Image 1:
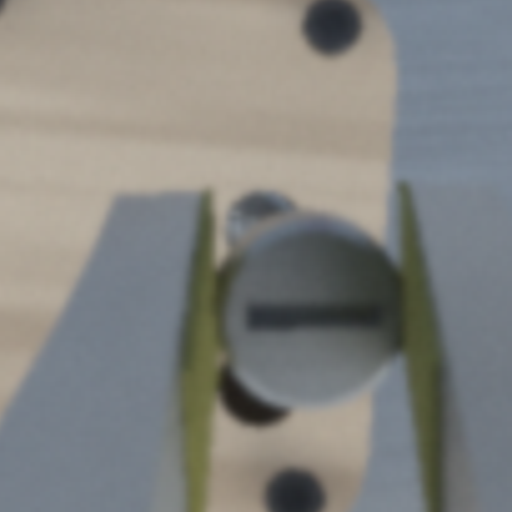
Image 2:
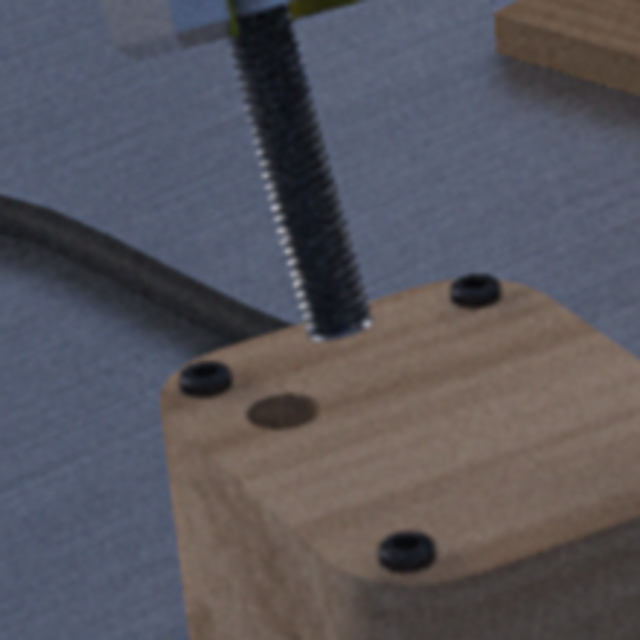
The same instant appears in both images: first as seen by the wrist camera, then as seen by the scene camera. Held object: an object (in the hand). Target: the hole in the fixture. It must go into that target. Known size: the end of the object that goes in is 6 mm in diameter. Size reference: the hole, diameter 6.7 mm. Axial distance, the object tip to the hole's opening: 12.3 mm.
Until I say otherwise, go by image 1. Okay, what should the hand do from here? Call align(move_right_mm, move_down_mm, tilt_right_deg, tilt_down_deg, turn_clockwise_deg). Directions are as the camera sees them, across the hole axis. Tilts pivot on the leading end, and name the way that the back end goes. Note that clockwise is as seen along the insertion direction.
align(0.4, 11.0, -2, -15, 0)
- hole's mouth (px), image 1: (259, 384)
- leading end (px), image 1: (263, 228)
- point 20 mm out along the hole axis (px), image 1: (273, 374)
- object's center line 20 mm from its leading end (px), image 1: (290, 276)
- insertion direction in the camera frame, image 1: [-0.09, 0.11, 0.99]
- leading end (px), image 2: (341, 330)
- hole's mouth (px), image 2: (283, 411)
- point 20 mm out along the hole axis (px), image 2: (261, 208)
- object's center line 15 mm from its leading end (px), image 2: (295, 163)
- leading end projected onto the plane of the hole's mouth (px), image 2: (353, 456)
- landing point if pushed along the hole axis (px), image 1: (255, 245)
